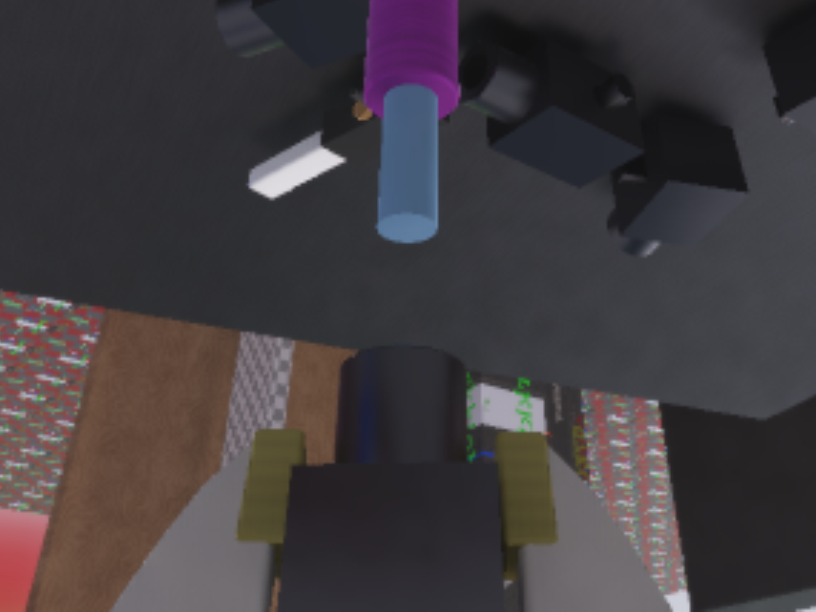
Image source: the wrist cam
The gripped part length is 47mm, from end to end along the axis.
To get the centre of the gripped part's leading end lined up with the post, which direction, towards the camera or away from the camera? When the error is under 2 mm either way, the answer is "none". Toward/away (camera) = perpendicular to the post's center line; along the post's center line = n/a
none
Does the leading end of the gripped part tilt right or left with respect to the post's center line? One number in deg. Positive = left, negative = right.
0
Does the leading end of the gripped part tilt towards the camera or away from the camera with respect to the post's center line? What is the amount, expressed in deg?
0 degrees
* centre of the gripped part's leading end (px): (403, 369)
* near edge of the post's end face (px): (407, 213)
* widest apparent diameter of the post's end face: 60 px
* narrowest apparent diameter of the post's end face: 29 px
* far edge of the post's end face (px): (406, 242)
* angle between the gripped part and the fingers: 22 degrees
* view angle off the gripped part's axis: 70 degrees
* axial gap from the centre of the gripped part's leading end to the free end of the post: 20.1 mm
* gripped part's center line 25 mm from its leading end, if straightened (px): (396, 596)
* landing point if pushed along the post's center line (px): (407, 228)
